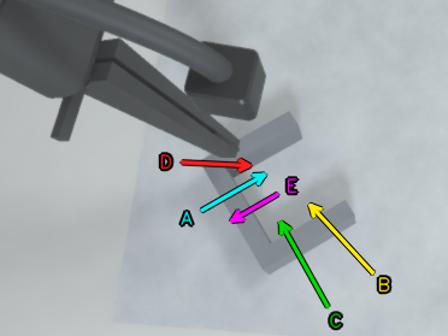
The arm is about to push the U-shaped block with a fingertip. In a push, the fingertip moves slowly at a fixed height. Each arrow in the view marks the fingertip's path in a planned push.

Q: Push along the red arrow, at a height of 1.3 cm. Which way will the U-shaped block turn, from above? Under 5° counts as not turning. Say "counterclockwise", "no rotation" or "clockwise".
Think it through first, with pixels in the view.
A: The push goes from (182, 162) to (249, 165).
In the view, it goes mostly right.
The center of mass is at (268, 199).
The push's line passes above the center of mass.
Pushing right, above the center of mass, turns it clockwise.
Answer: clockwise
